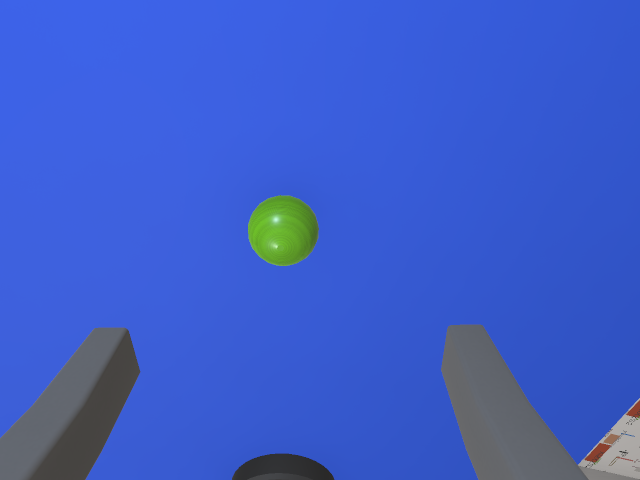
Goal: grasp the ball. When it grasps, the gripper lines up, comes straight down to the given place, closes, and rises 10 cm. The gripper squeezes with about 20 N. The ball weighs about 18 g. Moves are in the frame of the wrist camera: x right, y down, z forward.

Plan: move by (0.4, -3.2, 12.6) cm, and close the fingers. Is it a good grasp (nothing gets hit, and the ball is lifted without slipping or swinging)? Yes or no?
Yes

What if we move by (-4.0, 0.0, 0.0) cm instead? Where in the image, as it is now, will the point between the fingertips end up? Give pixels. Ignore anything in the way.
(133, 350)

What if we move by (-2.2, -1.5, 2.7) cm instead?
(225, 281)
